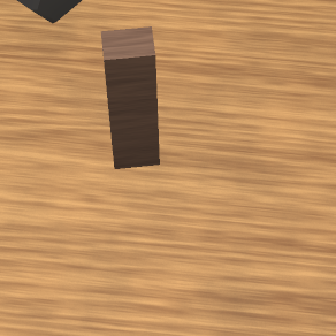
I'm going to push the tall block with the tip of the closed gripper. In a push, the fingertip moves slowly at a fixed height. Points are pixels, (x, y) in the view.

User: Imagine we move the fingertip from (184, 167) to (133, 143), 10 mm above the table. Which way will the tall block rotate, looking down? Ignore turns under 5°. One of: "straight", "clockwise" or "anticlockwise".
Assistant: straight
